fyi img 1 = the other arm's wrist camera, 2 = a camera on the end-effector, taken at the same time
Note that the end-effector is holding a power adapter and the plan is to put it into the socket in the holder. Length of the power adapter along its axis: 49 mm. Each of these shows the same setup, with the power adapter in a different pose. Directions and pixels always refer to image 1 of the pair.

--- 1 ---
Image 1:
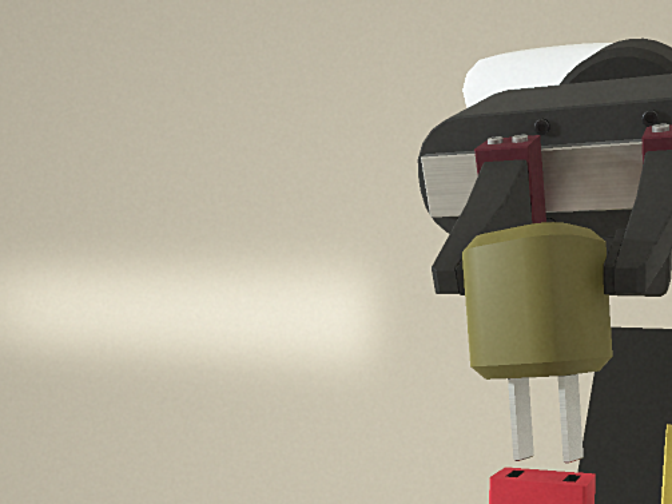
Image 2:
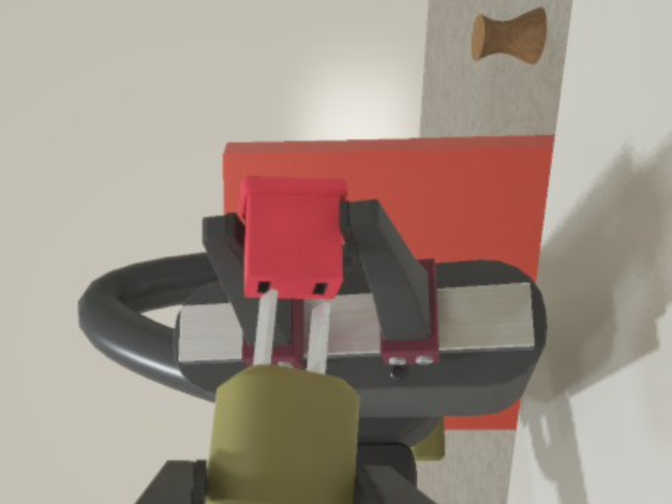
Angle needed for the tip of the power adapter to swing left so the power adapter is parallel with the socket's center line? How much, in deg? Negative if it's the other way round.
5
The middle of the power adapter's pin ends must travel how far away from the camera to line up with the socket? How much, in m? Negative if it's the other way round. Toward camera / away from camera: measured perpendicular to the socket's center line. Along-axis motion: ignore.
-0.002
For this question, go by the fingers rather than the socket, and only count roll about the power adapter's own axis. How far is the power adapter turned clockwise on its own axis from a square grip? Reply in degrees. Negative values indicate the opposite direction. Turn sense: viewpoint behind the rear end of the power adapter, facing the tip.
18

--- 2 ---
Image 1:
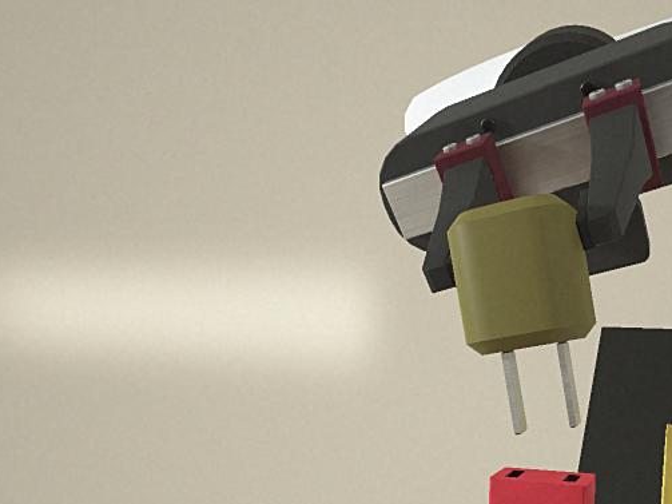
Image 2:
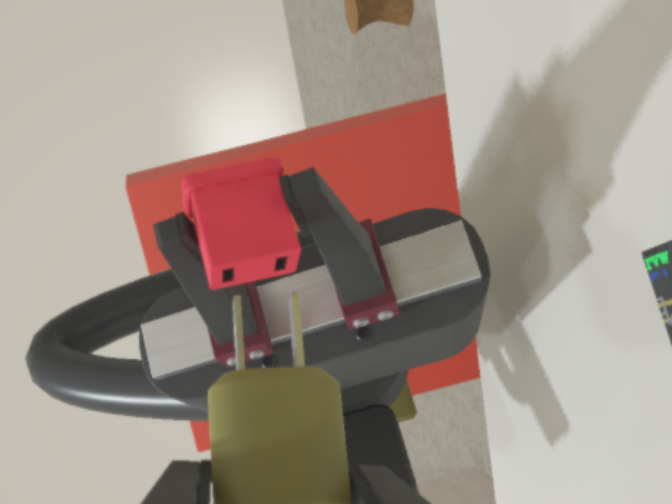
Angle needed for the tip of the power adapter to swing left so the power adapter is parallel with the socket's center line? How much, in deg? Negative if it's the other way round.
11
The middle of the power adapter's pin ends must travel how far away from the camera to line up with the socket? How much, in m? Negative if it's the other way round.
-0.006
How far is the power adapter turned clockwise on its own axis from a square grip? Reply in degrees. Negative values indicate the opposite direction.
0

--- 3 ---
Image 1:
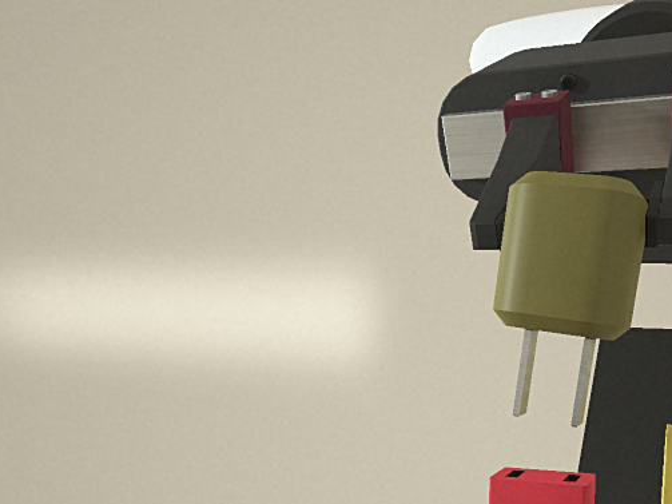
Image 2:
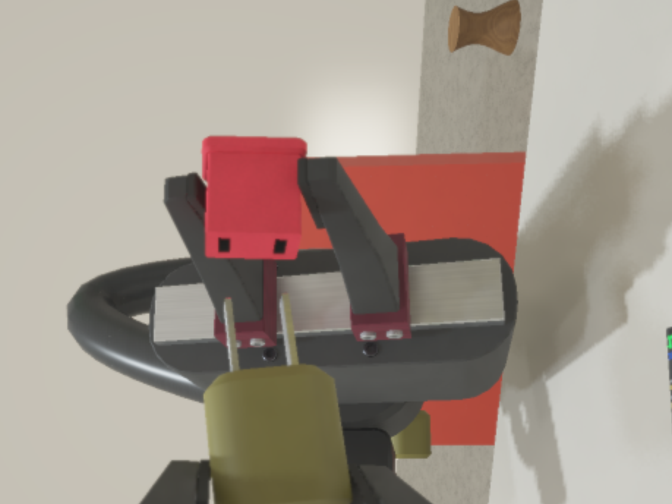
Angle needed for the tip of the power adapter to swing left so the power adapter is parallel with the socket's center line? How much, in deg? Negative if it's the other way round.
-7
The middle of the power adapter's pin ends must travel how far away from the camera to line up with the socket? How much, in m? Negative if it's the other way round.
0.002
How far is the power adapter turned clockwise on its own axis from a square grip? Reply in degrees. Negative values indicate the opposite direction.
0

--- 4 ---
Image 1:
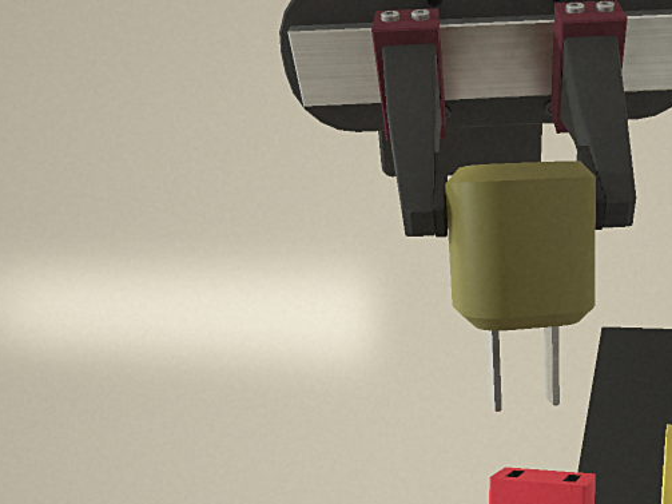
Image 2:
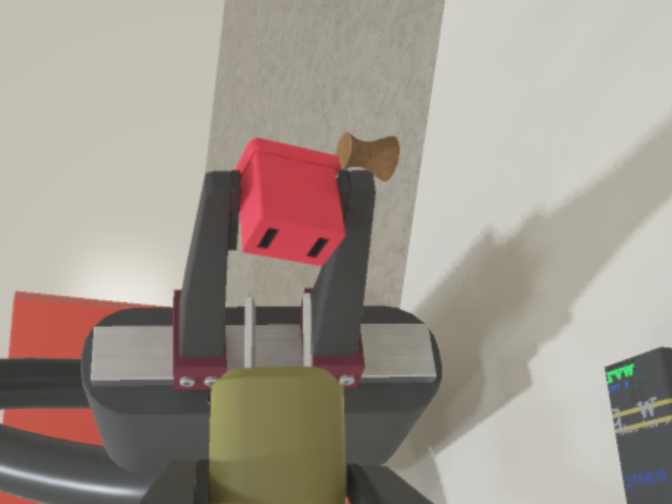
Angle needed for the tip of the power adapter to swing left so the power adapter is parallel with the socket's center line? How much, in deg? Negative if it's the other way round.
2
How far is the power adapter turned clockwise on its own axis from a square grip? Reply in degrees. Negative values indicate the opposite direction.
-11

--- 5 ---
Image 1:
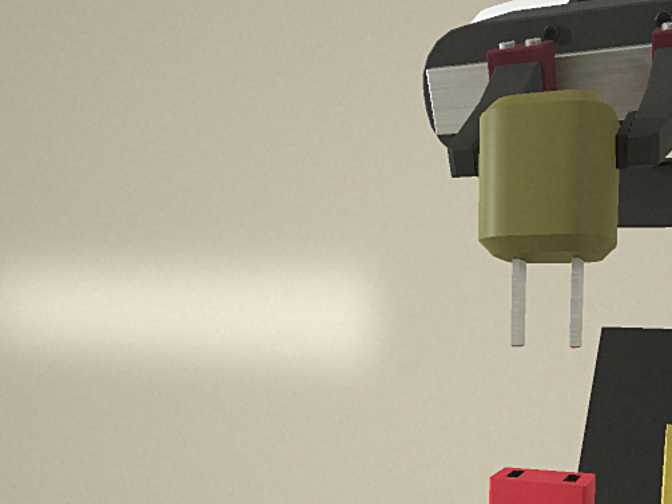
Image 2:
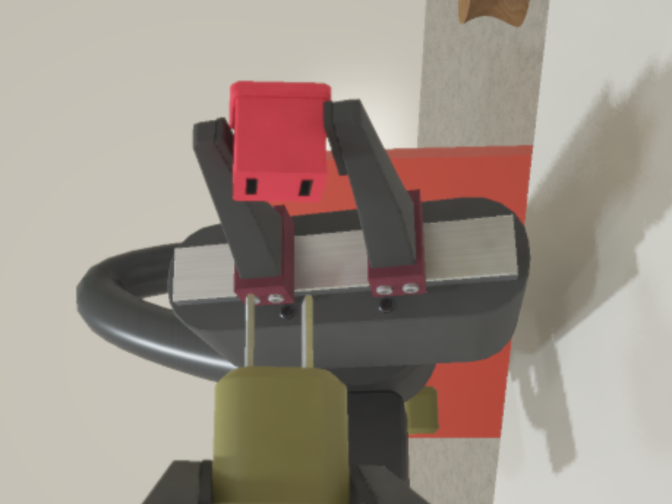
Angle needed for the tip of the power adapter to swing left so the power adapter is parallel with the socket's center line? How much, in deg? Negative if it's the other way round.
0
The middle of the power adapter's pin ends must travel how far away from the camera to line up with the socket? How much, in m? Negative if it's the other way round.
0.000
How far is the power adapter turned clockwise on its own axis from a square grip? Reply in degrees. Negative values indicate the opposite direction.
0
